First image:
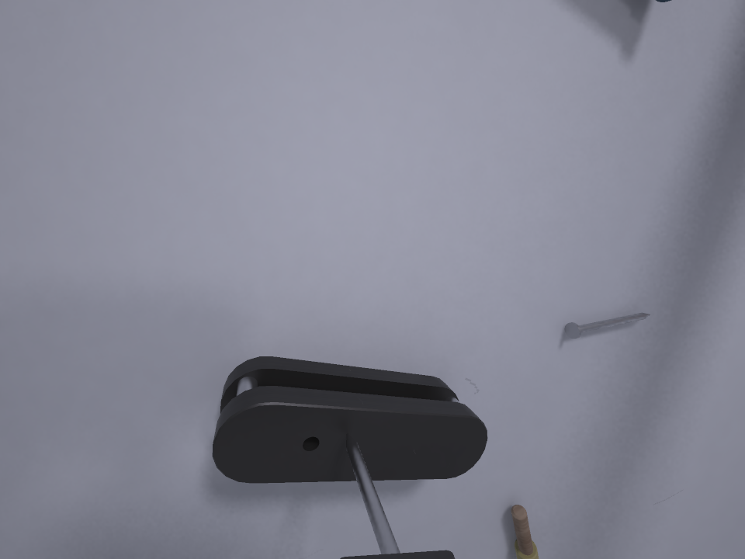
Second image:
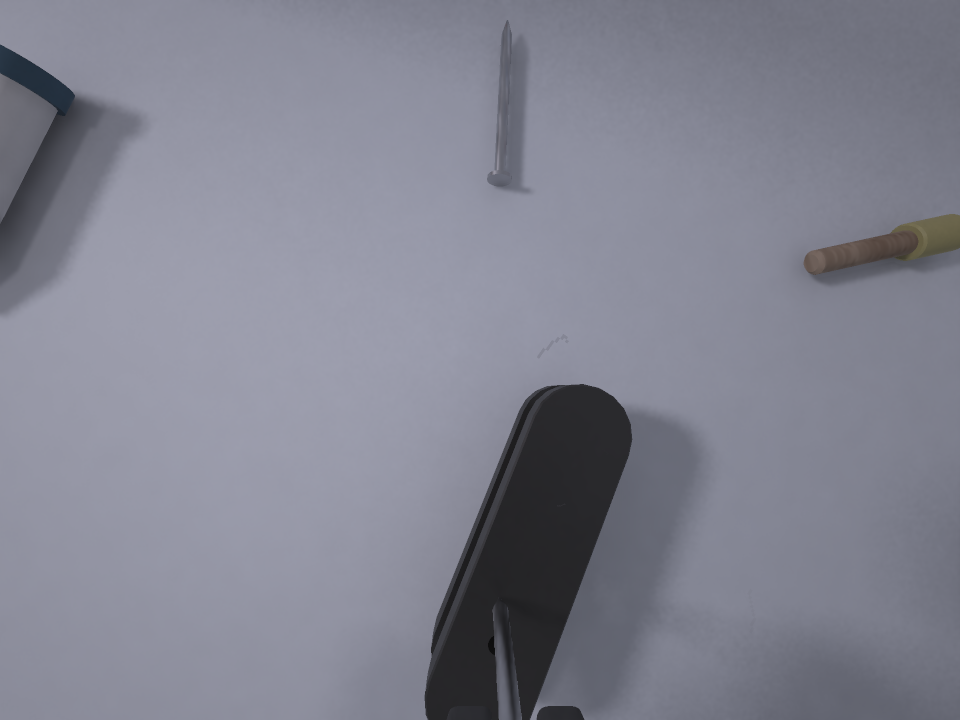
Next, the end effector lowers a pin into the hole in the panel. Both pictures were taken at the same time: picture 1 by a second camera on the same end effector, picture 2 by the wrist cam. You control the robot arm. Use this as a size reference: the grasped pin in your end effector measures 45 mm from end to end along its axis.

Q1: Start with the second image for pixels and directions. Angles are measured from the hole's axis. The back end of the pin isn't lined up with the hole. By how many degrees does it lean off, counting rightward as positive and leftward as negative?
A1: -2°
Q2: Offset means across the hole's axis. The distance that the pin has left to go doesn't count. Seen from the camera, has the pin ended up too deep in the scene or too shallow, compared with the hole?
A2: Too shallow
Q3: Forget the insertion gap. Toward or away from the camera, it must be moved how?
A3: Away from the camera
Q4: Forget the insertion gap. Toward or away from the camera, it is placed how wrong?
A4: Too much toward the camera
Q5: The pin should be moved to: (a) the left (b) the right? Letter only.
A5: a
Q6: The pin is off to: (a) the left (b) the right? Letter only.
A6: b
